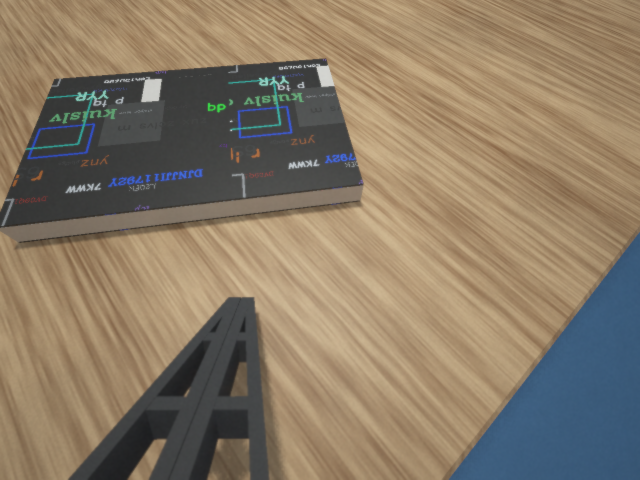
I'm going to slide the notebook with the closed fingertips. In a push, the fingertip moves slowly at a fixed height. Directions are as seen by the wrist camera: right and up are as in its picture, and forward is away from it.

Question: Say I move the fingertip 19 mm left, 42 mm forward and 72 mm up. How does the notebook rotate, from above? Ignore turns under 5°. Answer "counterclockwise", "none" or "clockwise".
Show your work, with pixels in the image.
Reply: The push goes from (242, 305) to (224, 136).
In the image, it goes mostly up.
The center of mass is at (197, 136).
The push's line passes right of the center of mass.
Pushing up, right of the center of mass, turns it counterclockwise.
Answer: counterclockwise
